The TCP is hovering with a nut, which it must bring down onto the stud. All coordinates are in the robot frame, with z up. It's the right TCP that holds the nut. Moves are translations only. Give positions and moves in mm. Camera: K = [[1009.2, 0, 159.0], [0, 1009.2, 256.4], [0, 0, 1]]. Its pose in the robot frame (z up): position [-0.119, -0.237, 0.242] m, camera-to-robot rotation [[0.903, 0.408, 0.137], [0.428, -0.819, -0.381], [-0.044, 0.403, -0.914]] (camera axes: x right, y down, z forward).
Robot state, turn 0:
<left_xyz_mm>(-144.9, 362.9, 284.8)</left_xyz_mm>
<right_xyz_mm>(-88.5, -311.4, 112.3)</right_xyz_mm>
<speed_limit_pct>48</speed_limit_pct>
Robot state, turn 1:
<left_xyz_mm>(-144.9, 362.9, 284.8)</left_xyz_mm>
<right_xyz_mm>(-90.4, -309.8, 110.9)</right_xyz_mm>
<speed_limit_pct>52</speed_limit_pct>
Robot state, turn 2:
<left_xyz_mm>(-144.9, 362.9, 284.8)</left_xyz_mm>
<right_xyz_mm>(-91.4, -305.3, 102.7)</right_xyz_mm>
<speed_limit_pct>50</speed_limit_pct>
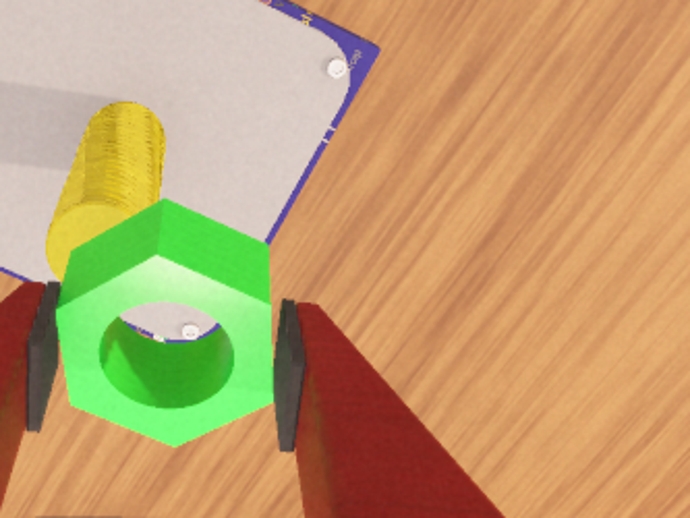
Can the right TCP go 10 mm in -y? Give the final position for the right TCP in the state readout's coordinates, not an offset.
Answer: (-91.4, -315.3, 102.7)

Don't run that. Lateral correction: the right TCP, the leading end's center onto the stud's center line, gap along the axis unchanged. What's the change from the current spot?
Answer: (-13.1, -5.1, 0.0)

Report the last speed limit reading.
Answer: 50%
